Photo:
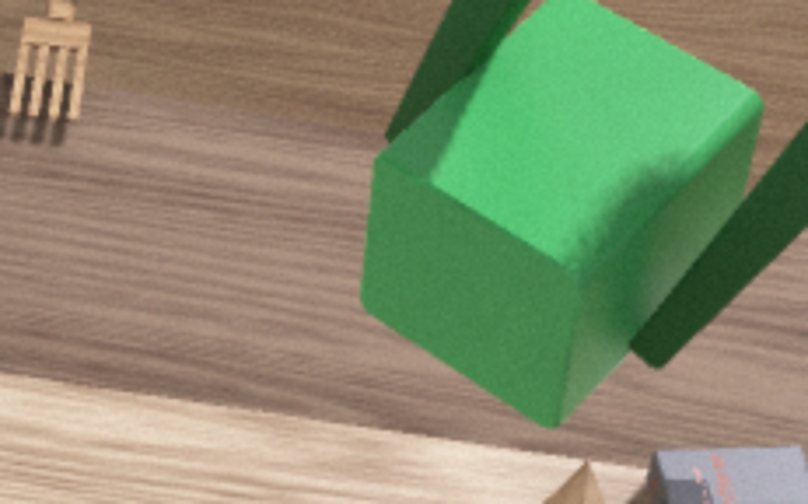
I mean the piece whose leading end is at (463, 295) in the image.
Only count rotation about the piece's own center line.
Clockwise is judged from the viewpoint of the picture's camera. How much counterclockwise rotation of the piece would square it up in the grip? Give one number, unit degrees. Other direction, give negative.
-15.2

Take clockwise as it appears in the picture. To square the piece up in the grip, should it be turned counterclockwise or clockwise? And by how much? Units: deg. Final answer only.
15.2° clockwise

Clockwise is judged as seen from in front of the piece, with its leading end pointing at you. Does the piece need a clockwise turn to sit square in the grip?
yes

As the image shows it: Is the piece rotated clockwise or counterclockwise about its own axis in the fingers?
counterclockwise

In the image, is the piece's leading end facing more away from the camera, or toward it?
toward
